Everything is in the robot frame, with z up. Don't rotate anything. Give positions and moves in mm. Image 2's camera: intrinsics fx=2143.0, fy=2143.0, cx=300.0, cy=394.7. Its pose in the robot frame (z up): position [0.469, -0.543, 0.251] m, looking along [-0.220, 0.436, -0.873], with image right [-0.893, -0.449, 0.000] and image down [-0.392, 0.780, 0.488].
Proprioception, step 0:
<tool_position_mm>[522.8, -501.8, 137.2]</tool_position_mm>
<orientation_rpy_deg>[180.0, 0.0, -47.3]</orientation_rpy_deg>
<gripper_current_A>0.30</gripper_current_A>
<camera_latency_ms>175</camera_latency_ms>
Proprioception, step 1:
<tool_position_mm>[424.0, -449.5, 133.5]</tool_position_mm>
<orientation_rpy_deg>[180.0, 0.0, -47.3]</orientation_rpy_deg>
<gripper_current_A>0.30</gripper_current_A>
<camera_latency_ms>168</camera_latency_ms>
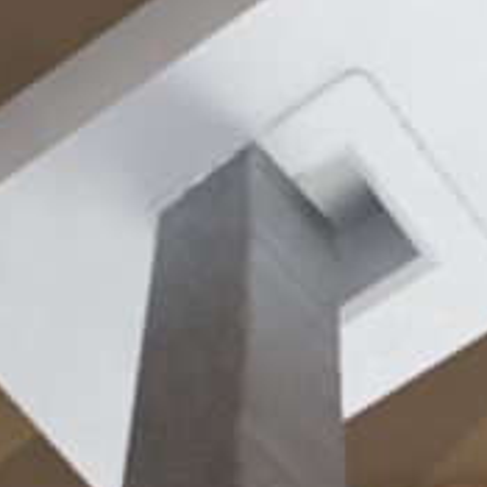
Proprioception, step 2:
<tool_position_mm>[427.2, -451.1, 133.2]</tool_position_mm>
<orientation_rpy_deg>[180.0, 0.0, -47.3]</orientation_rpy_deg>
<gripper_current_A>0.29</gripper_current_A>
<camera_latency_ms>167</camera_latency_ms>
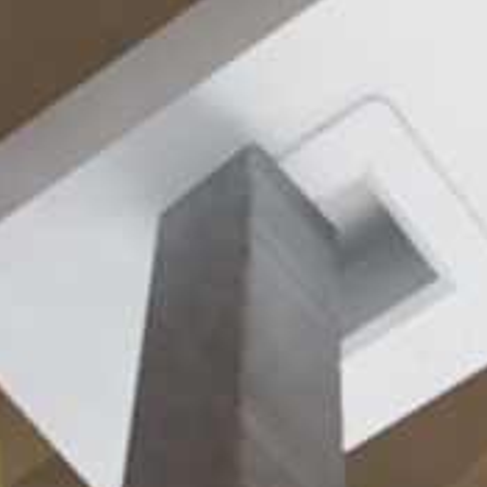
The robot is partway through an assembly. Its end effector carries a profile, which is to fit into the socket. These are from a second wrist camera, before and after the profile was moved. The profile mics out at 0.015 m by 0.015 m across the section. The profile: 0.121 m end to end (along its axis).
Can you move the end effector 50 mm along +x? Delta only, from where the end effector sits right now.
[50.0, 0.0, 0.0]
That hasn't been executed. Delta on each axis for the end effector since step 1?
[3.2, -1.6, -0.3]
